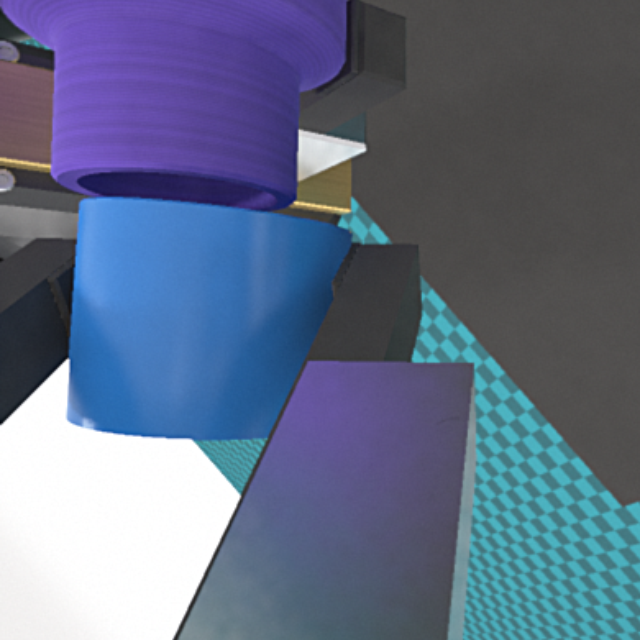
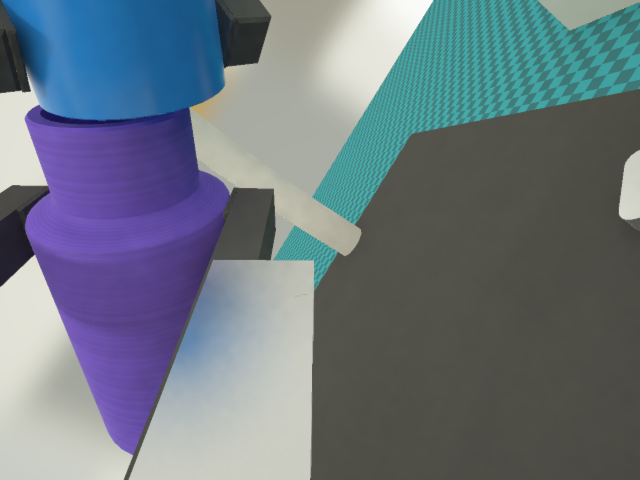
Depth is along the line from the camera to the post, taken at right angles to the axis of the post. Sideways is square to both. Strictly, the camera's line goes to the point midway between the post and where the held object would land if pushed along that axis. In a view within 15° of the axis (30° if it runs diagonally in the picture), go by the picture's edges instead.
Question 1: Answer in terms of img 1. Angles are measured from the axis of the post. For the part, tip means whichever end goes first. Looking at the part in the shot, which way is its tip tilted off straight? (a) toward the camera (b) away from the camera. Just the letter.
a
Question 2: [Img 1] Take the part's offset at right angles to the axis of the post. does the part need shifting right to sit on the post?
no
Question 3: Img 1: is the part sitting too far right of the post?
yes
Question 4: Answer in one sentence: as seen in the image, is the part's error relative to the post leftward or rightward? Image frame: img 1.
Its error is rightward.
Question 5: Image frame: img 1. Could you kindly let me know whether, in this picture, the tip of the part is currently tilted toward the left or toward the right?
The tip is tilted toward the right.
